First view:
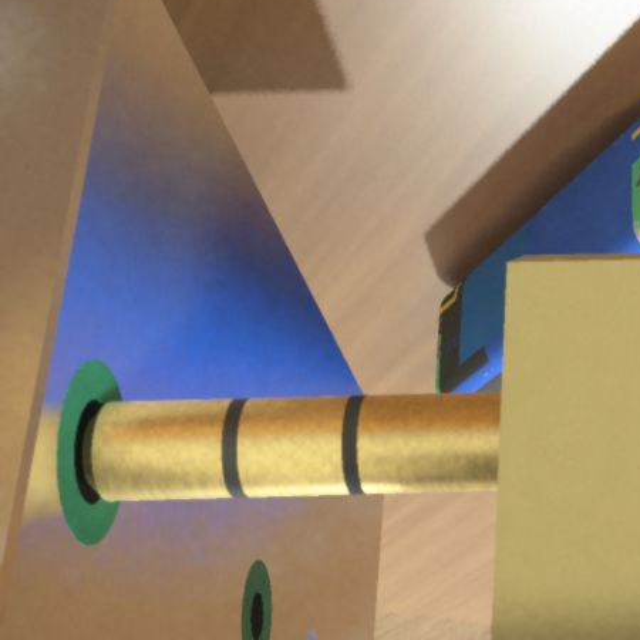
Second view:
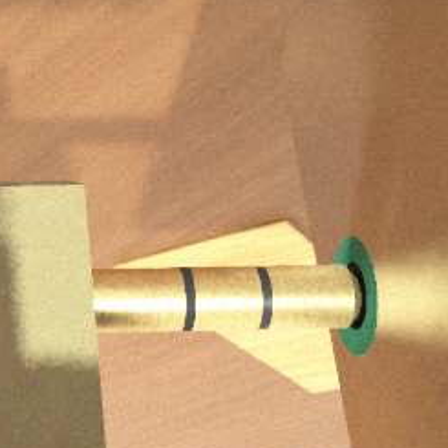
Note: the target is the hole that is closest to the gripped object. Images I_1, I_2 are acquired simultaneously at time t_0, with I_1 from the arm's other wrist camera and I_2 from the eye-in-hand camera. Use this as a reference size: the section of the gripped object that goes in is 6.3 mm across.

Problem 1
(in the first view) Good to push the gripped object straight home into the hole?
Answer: Yes. It's lined up and straight, so guide it straight in.
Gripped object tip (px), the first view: (95, 451)
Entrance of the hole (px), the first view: (93, 451)
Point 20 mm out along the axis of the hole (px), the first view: (404, 442)
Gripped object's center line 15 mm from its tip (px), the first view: (328, 445)
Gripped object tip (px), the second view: (352, 296)
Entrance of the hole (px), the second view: (354, 295)
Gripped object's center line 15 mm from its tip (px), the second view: (203, 298)
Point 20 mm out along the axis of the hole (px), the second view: (155, 299)
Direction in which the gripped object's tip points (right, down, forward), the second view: [1.00, -0.02, 0.02]
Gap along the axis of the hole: 0.2 mm
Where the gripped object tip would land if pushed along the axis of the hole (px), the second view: (354, 296)
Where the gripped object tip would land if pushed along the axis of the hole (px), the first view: (93, 451)

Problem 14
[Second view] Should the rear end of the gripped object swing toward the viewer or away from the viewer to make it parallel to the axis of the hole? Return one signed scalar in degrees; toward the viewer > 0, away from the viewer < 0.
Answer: -0.1
